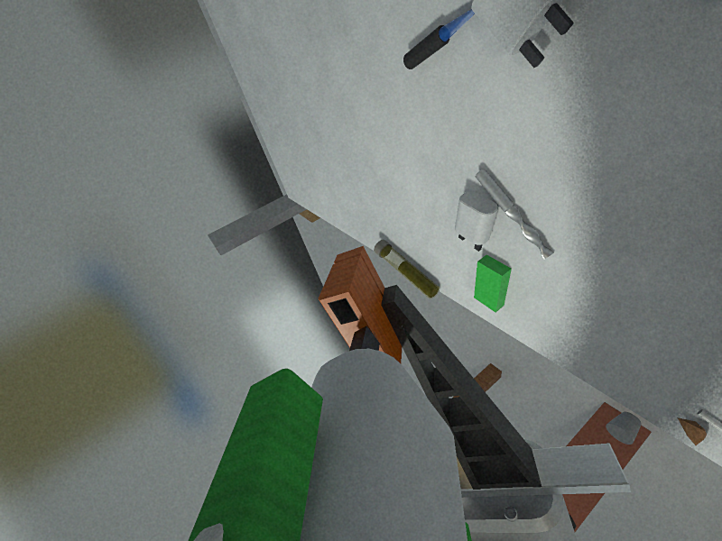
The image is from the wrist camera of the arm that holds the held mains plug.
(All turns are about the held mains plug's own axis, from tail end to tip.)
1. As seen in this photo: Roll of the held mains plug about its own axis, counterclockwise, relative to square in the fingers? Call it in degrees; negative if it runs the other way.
0
